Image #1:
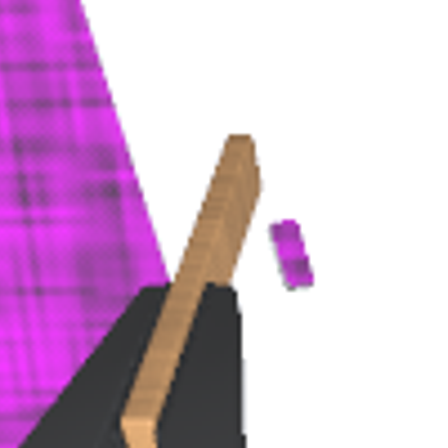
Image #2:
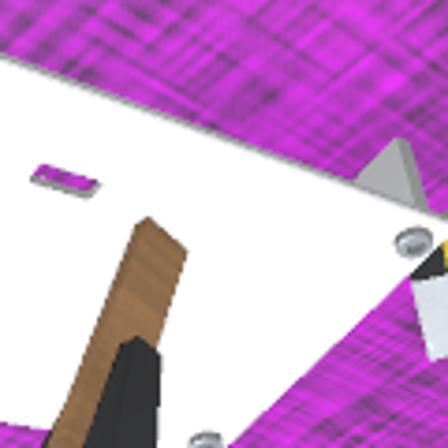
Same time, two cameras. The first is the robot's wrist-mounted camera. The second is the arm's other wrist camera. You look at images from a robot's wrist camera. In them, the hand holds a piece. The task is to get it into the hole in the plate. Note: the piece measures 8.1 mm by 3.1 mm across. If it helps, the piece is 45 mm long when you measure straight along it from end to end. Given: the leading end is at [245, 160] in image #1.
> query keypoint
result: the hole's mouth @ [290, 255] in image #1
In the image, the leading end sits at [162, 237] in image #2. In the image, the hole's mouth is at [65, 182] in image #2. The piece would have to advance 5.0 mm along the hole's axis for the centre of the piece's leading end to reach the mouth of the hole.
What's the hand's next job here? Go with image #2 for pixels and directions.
Tilt the piece's tail end 16 degrees right and 13 degrees farther from the camera, pivoting on its leading end. Roll it 13 degrees counterclockwise, as seen from its tail end. Move the piece 12 mm left and 7 mm closer to the camera. Then slide it straight in.
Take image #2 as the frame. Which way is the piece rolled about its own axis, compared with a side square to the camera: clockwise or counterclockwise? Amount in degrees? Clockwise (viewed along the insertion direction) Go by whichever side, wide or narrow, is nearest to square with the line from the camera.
clockwise, 28 degrees
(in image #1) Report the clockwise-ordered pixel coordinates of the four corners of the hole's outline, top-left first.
[264, 223], [296, 217], [316, 286], [284, 292]
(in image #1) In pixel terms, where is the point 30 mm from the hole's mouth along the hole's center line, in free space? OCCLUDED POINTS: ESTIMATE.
[213, 355]
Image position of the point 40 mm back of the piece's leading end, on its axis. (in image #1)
[158, 409]
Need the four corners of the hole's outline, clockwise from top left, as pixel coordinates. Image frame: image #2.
[40, 162], [104, 182], [89, 201], [26, 181]
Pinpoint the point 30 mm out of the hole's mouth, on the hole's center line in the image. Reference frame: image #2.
[76, 362]
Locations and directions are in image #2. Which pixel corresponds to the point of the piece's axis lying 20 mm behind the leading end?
[128, 330]
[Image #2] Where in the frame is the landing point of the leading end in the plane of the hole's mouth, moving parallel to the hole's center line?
[159, 210]
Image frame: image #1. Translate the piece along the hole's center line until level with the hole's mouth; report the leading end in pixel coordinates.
[258, 148]
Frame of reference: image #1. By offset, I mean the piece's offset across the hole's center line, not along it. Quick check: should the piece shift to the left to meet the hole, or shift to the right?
It should shift to the right.
